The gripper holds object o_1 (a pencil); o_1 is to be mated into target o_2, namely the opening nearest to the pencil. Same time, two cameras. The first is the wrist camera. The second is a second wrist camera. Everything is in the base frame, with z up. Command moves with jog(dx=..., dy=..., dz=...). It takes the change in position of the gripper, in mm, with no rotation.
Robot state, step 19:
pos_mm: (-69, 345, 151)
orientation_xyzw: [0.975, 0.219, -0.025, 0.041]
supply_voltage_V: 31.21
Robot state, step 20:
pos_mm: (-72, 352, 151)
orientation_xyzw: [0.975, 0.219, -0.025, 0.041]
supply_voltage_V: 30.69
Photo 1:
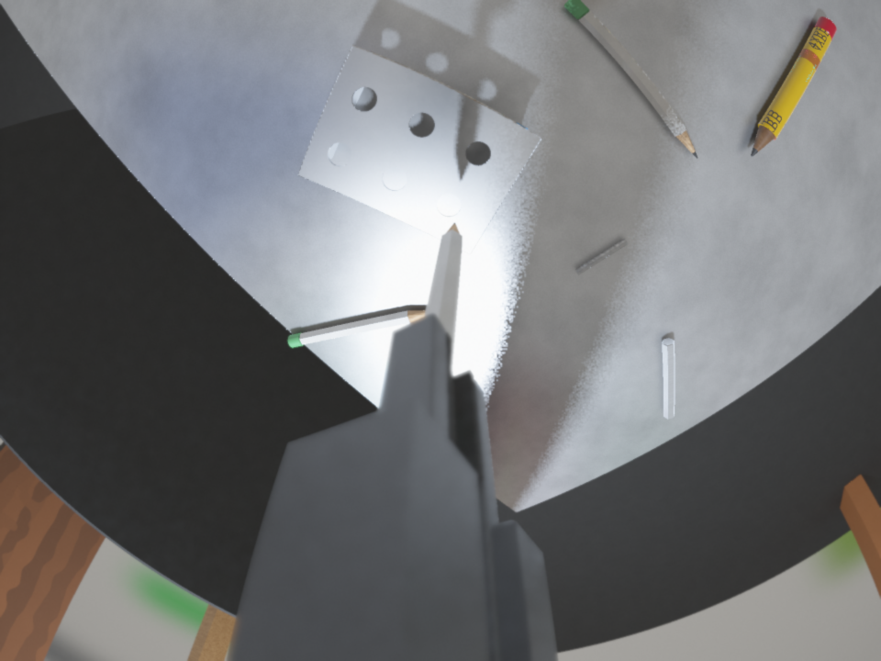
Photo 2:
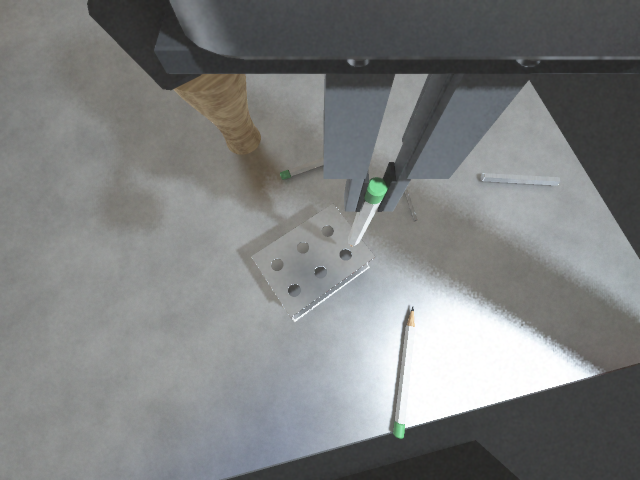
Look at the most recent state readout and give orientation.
[0.975, 0.219, -0.025, 0.041]
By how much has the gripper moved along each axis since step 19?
(-3, 7, 0)
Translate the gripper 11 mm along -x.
jog(dx=-11, dy=0, dz=0)
